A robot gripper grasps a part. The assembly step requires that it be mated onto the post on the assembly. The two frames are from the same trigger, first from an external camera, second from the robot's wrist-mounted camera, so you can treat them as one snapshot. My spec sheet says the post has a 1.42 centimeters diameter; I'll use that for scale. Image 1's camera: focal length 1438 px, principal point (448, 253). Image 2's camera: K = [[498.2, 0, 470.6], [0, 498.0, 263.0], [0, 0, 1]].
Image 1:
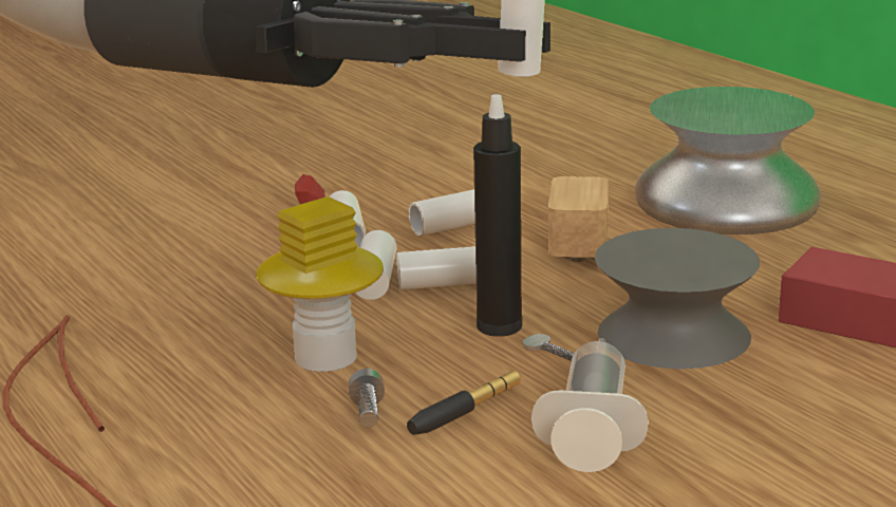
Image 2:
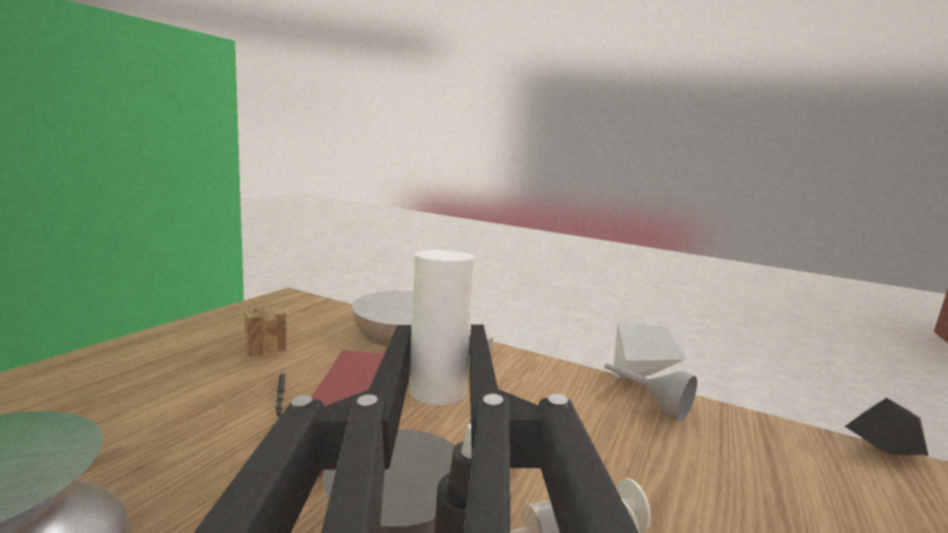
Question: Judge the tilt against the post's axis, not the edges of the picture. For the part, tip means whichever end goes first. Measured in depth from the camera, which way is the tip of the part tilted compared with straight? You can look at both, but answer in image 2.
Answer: Toward the camera

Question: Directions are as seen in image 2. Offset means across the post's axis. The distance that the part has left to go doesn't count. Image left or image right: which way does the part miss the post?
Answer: Image left

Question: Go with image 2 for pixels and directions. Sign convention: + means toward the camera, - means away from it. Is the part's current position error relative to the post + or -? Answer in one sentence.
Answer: The error is -.
